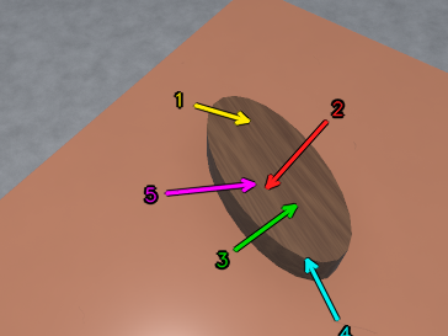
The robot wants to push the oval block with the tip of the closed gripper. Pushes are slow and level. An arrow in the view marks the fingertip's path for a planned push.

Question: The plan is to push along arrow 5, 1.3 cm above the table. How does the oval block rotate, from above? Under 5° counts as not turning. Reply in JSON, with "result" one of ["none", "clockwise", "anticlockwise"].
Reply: {"result": "none"}
